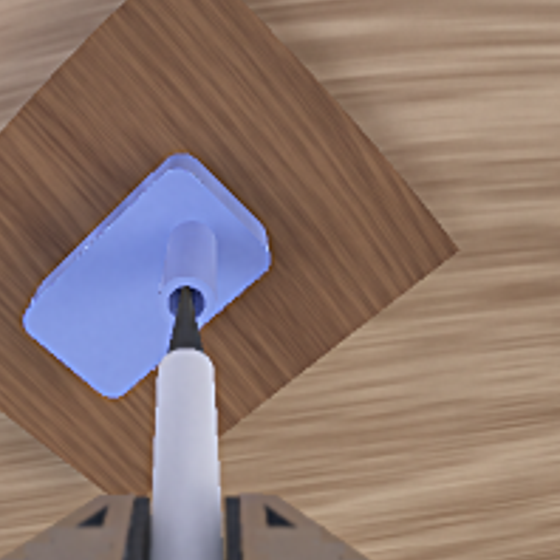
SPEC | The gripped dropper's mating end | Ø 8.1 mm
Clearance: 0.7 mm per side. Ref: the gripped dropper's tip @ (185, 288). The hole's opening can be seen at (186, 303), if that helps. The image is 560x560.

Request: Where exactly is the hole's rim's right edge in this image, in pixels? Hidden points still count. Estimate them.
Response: (205, 305)

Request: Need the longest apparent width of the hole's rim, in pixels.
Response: 38 px

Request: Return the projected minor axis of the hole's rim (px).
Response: 34 px

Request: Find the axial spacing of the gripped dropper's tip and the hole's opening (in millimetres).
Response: 18.8 mm

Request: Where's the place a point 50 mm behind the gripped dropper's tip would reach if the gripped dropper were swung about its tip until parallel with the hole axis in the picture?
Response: (174, 403)

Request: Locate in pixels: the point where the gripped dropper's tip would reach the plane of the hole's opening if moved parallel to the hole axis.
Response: (188, 259)

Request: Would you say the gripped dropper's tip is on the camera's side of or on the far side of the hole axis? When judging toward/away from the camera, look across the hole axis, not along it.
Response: camera's side

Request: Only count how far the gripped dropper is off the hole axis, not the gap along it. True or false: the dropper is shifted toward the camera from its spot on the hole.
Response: True

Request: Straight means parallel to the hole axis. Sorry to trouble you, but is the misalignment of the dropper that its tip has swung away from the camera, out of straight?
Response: No

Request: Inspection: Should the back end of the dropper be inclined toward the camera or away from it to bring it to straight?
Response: The back end should be inclined 5° toward the camera.

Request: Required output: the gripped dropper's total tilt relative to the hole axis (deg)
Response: 6°
